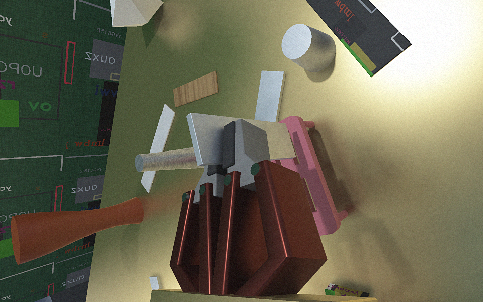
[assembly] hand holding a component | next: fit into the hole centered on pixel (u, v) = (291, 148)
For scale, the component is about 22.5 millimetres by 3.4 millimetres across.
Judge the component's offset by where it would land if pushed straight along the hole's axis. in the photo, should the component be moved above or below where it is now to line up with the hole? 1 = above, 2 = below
2
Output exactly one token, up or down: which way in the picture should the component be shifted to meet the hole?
down
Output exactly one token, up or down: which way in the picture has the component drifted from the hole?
up
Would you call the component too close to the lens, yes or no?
Yes
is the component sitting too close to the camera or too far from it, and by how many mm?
too close to the camera, 6 mm
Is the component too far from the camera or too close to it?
Too close to the camera, by 6 mm.
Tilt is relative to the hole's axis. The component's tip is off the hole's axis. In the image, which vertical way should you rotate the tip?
Up
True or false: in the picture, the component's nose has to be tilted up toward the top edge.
True
